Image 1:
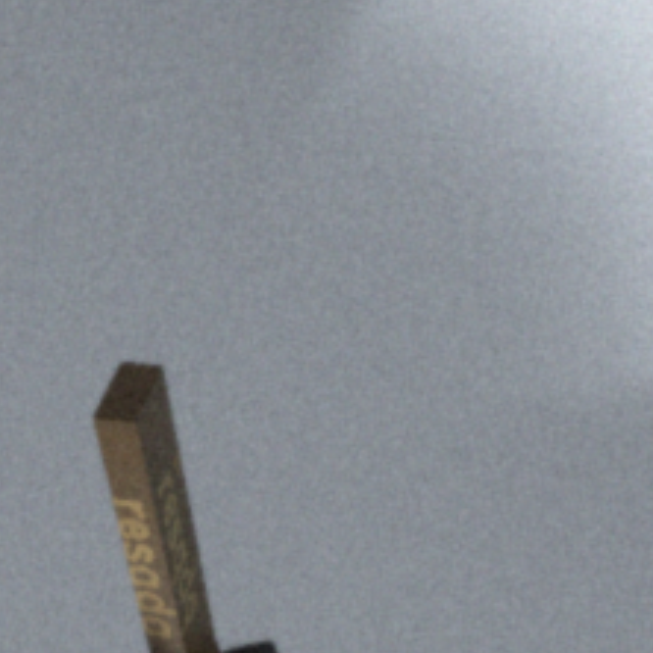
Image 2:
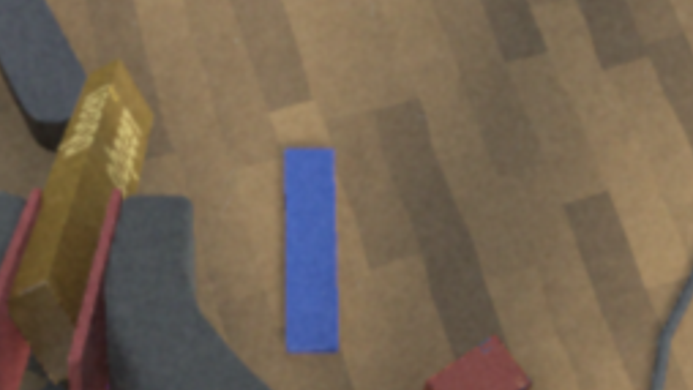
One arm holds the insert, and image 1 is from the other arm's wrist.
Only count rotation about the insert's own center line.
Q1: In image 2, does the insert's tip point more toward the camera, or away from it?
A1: away
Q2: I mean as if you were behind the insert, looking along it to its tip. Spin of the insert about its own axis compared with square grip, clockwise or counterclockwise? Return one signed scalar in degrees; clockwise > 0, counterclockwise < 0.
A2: -28
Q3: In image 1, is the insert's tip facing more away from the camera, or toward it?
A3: toward
